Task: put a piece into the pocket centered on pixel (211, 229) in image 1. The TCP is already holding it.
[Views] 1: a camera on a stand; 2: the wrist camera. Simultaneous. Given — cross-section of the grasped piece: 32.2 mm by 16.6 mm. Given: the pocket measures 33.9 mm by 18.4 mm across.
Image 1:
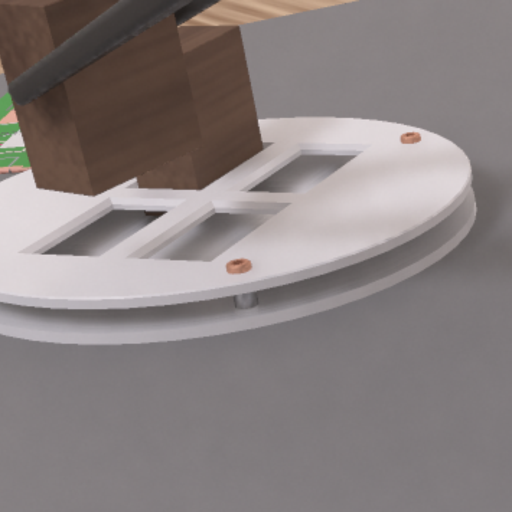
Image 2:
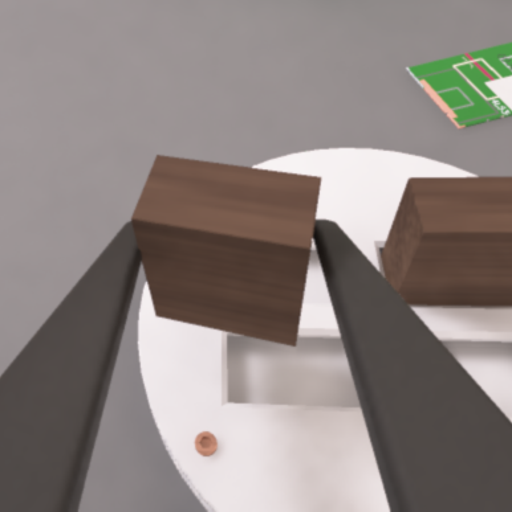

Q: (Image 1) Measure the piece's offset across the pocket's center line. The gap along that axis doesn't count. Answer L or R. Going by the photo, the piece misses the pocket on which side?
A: L
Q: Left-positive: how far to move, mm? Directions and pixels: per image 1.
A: -15 mm
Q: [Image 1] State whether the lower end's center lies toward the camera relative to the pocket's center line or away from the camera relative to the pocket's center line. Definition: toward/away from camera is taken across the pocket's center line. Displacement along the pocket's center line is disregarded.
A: toward
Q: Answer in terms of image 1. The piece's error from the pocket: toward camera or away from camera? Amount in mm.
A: Toward camera, 9 mm.
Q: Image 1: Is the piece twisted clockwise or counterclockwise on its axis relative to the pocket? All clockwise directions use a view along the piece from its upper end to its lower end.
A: clockwise
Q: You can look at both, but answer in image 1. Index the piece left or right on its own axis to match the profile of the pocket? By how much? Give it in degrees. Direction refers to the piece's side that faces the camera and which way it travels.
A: right, 13°
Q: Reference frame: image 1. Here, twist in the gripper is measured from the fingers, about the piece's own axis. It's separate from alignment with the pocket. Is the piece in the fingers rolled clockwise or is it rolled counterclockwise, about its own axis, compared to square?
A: clockwise
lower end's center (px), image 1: (122, 167)
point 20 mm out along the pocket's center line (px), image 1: (191, 141)
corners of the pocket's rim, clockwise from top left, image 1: (133, 255), (213, 202), (283, 204), (208, 259)
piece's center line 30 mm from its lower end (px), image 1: (85, 23)
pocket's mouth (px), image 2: (295, 366)
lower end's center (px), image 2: (231, 300)
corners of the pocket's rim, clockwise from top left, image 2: (226, 331), (360, 334), (372, 406), (227, 401)
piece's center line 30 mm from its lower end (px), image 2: (227, 223)
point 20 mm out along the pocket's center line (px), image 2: (303, 330)
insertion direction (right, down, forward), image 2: [0.10, 0.64, 0.76]
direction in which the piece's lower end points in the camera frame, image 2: [0.12, 0.64, 0.76]
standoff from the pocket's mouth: 19 mm
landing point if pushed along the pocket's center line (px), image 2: (231, 337)
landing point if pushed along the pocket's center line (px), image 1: (143, 254)
